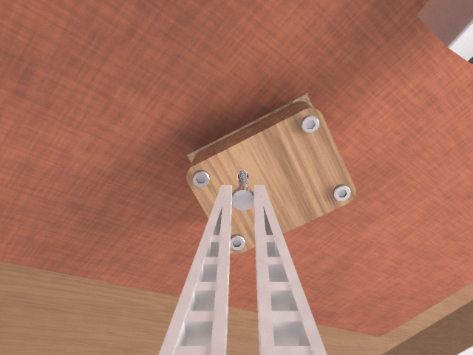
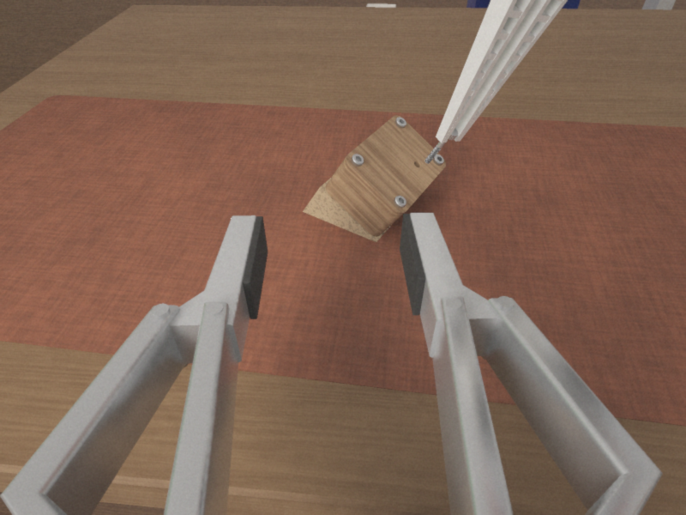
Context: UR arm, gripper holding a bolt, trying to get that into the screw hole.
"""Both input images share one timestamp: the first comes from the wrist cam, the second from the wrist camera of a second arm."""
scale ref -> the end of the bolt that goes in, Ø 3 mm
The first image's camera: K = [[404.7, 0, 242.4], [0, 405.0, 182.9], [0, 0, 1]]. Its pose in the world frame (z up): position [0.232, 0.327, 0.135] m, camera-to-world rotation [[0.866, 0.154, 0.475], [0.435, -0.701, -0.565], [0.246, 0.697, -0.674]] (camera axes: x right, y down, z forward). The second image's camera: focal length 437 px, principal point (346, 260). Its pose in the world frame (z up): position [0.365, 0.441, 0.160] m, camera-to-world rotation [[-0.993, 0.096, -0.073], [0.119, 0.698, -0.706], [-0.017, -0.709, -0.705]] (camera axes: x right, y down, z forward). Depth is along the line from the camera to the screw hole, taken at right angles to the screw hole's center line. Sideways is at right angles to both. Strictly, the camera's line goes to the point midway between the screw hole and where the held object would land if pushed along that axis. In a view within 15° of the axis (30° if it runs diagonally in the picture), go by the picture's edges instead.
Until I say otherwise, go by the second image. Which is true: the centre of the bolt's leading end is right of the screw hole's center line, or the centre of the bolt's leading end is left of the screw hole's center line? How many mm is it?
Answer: 2.7 mm right
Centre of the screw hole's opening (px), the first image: (242, 176)
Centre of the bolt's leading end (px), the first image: (242, 173)
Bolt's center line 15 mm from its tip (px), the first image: (242, 190)
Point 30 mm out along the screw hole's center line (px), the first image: (243, 203)
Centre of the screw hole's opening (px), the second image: (417, 164)
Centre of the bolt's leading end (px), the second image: (427, 161)
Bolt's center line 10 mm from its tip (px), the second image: (437, 148)
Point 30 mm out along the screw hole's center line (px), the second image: (452, 128)
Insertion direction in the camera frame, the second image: [-0.43, 0.40, 0.81]
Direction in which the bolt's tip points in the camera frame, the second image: [-0.39, 0.49, 0.78]
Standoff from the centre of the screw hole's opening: 6.7 mm
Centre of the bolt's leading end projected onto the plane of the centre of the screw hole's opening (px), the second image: (419, 169)
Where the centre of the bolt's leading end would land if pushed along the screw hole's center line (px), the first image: (242, 168)
